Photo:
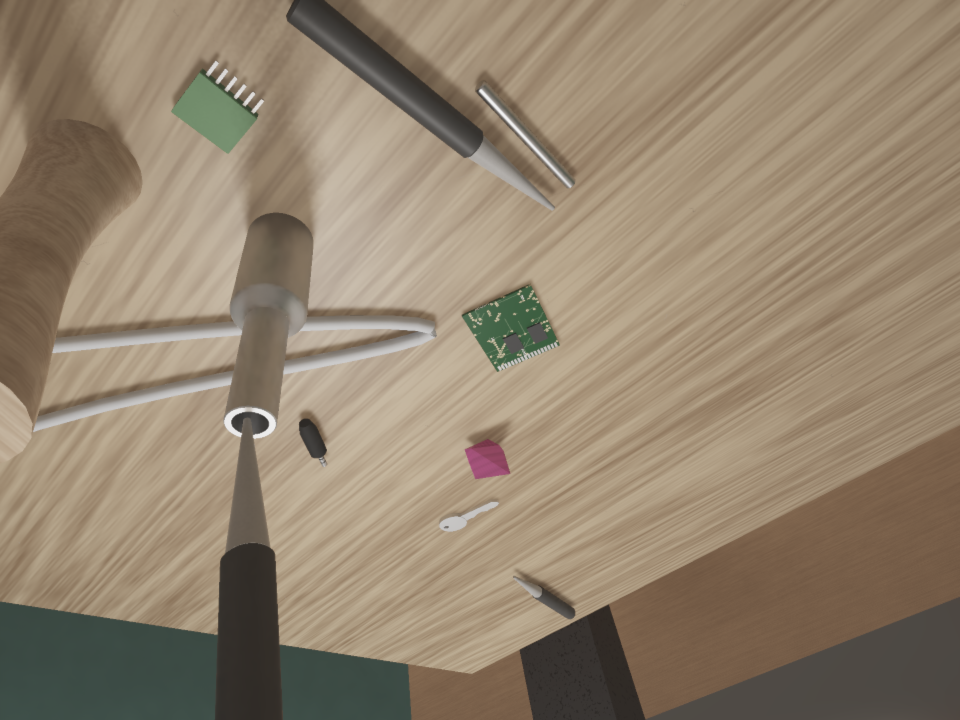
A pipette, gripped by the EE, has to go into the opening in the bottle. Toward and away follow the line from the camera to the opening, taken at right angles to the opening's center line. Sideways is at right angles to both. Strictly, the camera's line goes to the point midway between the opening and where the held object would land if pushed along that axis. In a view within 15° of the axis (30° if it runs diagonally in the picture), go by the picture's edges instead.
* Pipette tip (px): (247, 420)
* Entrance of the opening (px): (250, 423)
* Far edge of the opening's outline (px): (248, 434)
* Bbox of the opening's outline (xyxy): [230, 411, 269, 434]
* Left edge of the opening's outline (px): (230, 421)
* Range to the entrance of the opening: 18.8 cm
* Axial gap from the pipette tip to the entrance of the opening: 1.4 mm
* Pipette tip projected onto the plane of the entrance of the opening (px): (247, 416)
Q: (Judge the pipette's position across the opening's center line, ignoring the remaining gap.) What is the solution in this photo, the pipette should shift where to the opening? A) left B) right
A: B
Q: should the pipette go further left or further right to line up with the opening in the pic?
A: further right
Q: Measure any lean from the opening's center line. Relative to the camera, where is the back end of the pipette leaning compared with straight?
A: Toward the camera
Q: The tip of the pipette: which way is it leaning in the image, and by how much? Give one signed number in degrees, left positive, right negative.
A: 7°
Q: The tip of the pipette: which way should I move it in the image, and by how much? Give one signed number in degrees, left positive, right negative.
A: -7°
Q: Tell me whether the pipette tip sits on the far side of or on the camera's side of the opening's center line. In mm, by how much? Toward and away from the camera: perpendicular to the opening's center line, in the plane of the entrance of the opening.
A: Camera's side, 3.0 mm
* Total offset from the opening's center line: 3.2 mm
